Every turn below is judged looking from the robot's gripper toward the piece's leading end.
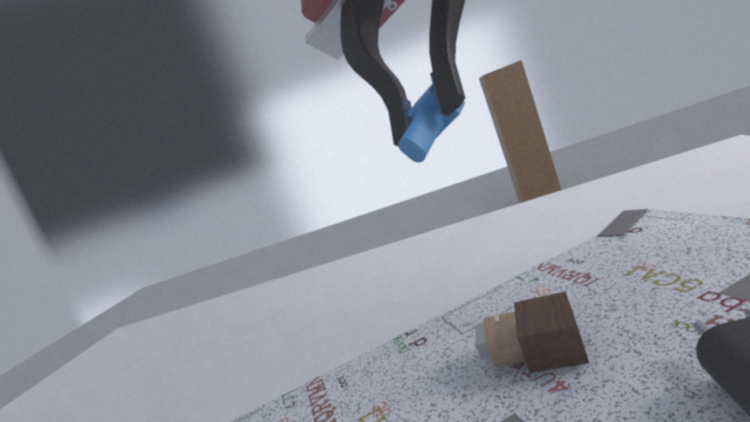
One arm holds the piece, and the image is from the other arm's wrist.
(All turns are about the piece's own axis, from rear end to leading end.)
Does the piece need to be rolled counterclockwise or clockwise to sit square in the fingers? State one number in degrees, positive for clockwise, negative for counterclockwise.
-8
